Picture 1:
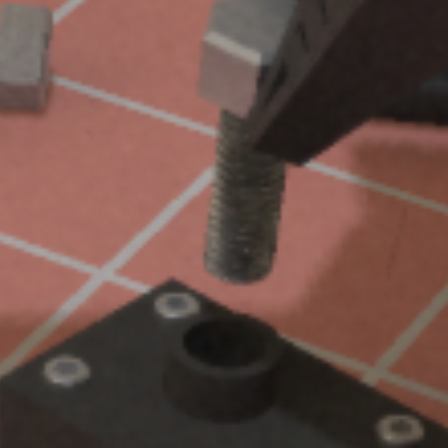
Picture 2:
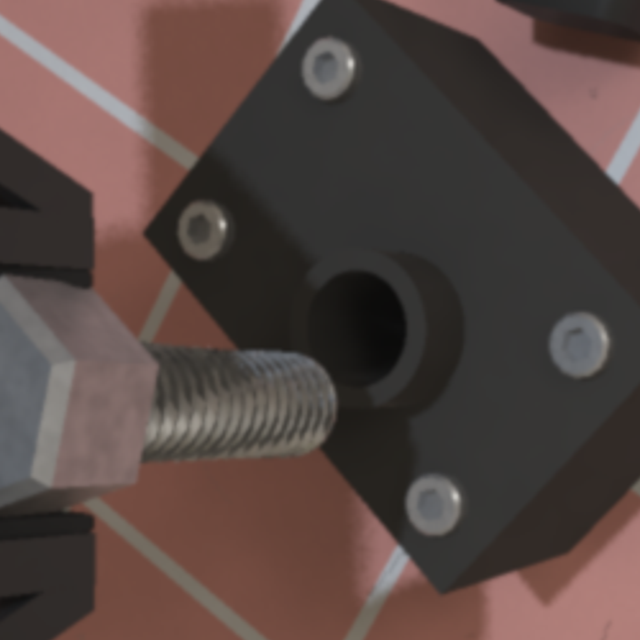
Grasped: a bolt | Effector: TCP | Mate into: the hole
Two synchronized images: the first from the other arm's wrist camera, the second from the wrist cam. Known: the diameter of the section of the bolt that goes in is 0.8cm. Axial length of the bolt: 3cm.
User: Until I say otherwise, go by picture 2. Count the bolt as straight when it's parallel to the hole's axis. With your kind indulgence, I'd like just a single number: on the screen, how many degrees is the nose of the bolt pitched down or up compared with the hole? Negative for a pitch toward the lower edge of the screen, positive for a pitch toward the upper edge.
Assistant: -3°
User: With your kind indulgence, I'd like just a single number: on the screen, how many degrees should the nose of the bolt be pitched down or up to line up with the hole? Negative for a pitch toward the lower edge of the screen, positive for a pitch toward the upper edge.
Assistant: +3°
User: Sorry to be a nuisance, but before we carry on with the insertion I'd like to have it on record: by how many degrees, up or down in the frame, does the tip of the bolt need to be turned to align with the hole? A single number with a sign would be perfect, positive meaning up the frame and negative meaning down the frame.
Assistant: +3°
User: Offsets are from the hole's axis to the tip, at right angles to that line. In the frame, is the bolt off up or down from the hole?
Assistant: down
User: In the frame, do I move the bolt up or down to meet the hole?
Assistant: up
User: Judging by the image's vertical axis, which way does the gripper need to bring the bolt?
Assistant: Up
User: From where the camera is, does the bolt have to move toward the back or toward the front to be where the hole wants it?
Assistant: front
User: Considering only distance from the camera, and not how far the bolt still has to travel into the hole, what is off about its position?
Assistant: It is too far from the camera
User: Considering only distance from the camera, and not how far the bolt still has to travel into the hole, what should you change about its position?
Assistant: Move it closer to the camera
